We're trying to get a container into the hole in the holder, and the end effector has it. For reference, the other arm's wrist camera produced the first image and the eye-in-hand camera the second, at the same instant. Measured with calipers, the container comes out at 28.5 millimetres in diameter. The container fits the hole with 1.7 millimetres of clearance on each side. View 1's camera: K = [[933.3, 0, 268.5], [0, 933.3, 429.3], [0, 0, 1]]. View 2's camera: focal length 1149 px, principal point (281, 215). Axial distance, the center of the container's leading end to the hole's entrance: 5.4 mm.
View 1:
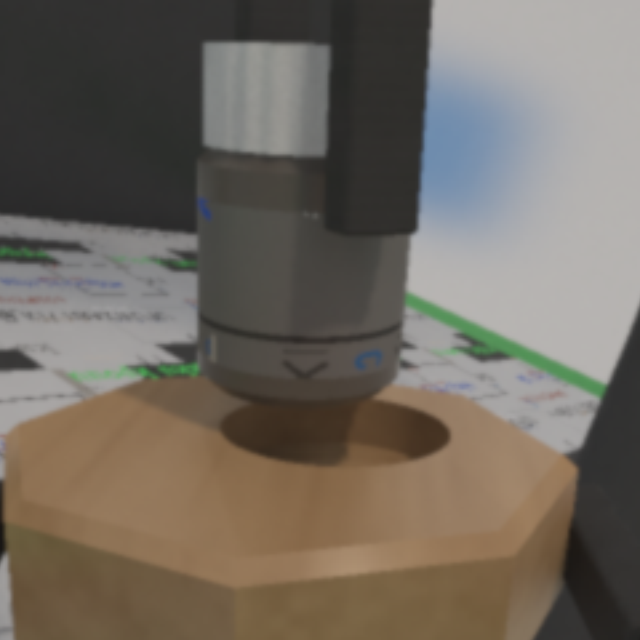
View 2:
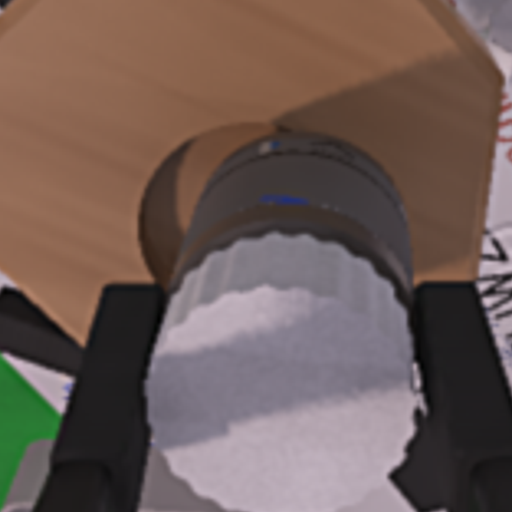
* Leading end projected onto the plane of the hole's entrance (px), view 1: (296, 414)

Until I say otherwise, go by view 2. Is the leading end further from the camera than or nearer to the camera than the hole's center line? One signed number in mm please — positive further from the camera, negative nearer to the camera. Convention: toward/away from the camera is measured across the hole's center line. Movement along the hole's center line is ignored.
-3.3
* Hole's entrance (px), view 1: (334, 427)
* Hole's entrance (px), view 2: (252, 231)

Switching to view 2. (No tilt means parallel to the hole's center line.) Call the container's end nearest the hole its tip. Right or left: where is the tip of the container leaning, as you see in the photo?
right

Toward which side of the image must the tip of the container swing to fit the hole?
Left

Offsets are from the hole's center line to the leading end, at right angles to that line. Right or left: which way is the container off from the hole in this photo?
It's off to the right.

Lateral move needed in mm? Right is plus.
-6.7 mm

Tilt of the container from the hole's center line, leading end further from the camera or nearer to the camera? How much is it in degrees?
0 degrees
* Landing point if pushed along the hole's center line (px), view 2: (300, 210)
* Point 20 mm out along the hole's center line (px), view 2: (247, 299)
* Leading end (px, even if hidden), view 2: (301, 227)
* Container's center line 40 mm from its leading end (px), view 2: (281, 388)
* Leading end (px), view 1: (297, 378)
